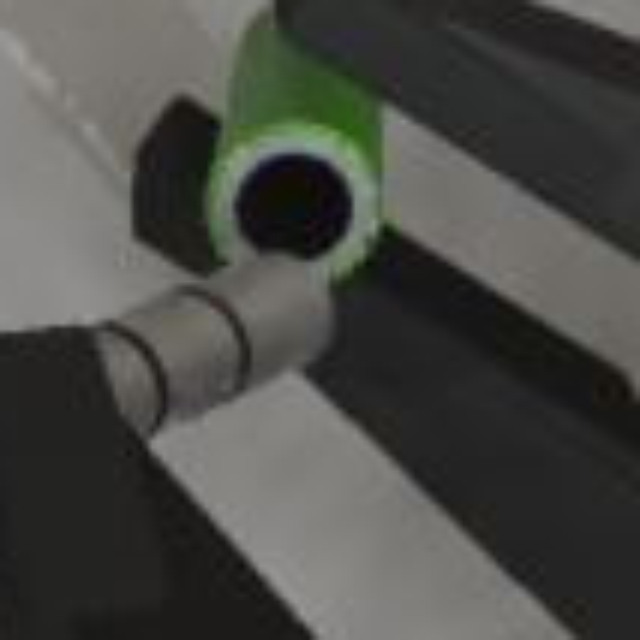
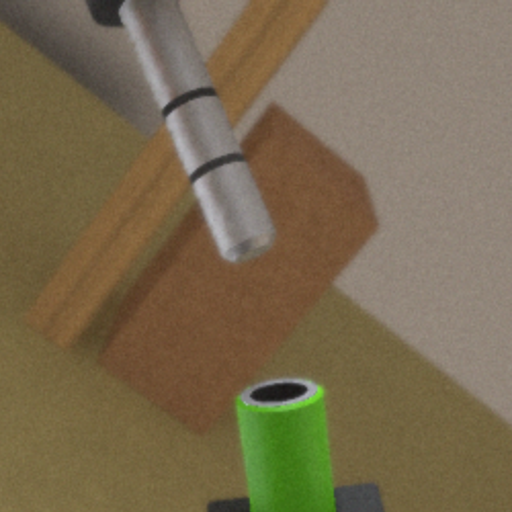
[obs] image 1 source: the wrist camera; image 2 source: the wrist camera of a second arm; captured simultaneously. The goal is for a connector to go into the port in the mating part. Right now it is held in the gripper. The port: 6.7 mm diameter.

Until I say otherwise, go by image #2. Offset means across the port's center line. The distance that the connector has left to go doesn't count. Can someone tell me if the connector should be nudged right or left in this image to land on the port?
It should be nudged right.
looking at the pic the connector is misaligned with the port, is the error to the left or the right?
to the left
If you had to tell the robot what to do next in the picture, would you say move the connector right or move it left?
I'd say move it right.
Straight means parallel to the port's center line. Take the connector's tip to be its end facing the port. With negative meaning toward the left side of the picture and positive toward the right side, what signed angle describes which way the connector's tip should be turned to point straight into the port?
-16°
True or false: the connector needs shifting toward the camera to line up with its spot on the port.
False
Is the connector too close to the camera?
Yes.
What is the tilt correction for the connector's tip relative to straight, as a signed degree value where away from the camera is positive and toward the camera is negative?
+24°
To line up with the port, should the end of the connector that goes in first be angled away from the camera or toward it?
away
